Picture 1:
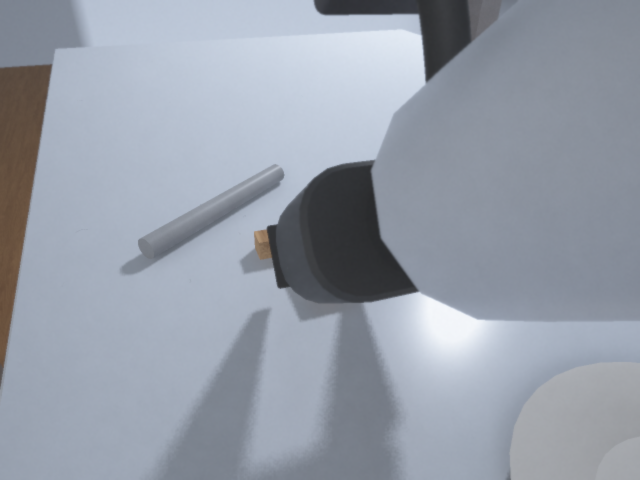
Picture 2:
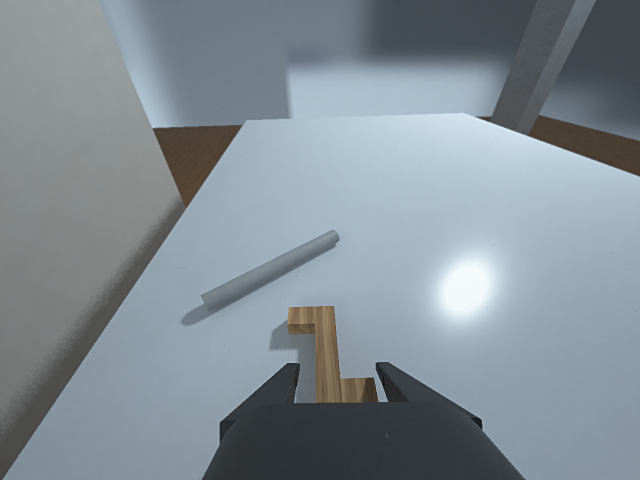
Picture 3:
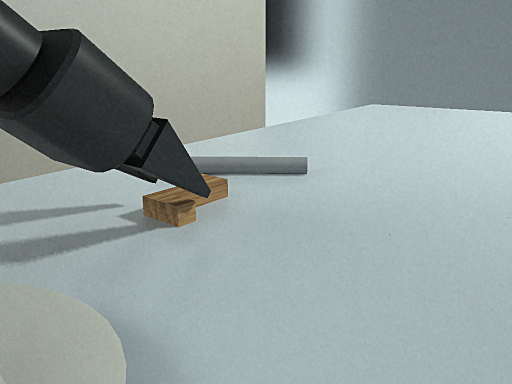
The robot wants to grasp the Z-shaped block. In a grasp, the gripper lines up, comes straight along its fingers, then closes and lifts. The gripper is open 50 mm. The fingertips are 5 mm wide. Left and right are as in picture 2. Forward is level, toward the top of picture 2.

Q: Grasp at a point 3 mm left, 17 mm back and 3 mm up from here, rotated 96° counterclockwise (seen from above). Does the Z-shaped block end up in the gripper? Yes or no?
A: No
